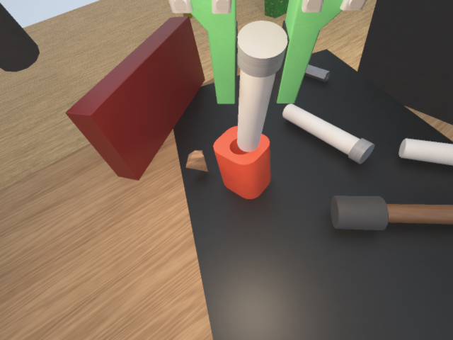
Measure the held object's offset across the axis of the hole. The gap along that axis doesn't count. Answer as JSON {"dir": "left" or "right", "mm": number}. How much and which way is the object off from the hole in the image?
{"dir": "right", "mm": 5.5}

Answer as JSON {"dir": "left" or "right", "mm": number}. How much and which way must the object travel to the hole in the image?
{"dir": "left", "mm": 5.5}

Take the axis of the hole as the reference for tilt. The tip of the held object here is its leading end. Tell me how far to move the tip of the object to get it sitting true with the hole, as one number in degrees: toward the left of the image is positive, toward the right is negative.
-6°

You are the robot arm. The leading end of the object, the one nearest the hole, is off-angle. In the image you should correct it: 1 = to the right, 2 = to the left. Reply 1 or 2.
1

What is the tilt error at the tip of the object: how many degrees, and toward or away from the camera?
20° away from the camera

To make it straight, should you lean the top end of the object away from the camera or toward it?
away

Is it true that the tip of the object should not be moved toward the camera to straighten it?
No
